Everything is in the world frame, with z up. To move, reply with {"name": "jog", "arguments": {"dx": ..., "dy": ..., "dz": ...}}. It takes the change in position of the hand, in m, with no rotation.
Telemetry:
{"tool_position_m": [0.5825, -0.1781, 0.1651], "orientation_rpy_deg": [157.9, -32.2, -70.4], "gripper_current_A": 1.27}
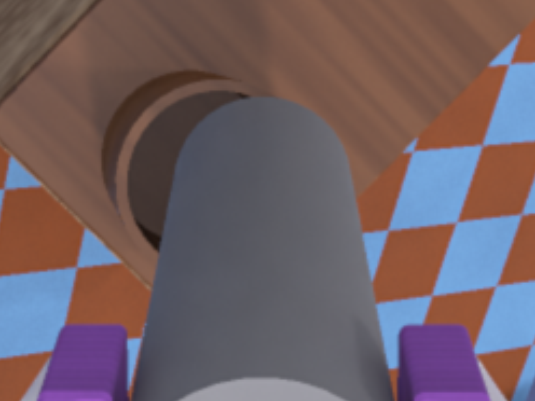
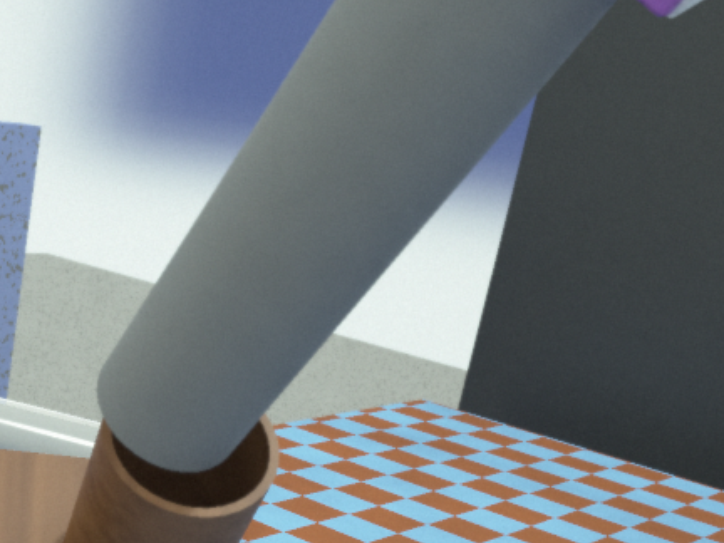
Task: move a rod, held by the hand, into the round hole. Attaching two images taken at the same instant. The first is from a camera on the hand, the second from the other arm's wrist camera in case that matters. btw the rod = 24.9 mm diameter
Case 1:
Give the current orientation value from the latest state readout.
[157.9, -32.2, -70.4]
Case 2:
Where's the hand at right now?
[0.5825, -0.1781, 0.1651]
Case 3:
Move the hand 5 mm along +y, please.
{"name": "jog", "arguments": {"dx": 0.0000, "dy": 0.0050, "dz": 0.0000}}
